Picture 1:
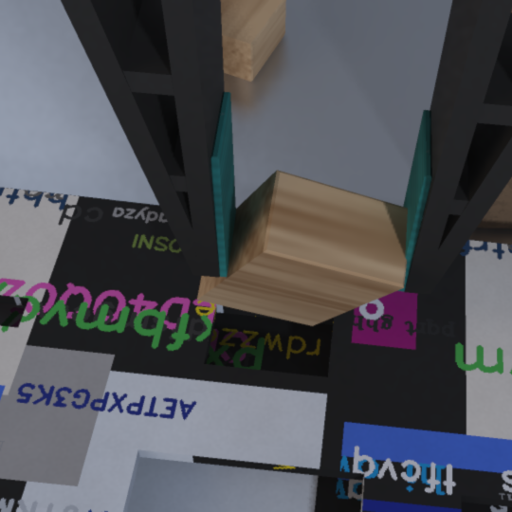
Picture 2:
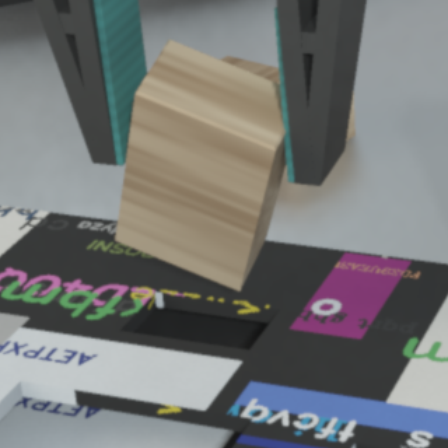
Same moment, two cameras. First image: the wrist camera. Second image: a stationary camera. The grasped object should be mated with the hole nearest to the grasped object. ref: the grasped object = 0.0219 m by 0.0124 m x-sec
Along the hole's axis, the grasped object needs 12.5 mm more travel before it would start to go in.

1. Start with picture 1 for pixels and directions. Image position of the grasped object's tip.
x=261, y=280

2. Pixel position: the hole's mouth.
x=270, y=339

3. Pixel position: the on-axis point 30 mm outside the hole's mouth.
x=272, y=242

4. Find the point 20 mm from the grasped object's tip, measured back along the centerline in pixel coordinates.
x=299, y=256

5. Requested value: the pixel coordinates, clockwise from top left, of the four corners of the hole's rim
x=216, y=303, x=334, y=316, x=327, y=377, x=203, y=363

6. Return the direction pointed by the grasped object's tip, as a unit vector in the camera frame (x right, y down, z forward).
[-0.41, 0.22, 0.89]

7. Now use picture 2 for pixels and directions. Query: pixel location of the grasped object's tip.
x=191, y=239

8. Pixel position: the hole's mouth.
x=200, y=320

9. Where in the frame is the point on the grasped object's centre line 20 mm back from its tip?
x=206, y=165

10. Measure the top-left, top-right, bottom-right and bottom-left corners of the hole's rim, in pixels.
x=155, y=292, x=280, y=309, x=249, y=350, x=119, y=330

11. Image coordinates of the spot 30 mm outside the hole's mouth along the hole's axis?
x=185, y=155

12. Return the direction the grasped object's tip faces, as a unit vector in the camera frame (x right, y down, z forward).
[-0.24, 0.57, 0.79]

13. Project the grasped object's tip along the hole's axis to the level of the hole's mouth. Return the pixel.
x=198, y=305

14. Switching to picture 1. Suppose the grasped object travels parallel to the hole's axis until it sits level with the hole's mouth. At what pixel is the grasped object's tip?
x=260, y=318

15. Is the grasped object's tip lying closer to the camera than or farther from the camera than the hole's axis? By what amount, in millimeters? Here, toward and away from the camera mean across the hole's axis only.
4.8 mm farther

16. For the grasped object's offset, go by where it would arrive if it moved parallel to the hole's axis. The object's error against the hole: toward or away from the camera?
Away

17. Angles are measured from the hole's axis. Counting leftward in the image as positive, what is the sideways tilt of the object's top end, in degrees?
-18°

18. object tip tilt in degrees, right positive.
-18

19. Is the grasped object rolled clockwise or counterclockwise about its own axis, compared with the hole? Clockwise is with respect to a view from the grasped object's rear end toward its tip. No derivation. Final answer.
Counterclockwise

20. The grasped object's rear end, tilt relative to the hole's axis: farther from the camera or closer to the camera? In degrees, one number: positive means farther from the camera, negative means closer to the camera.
-23

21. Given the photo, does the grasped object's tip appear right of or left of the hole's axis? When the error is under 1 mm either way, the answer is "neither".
Left

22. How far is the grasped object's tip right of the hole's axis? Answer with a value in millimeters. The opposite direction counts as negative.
-1.9
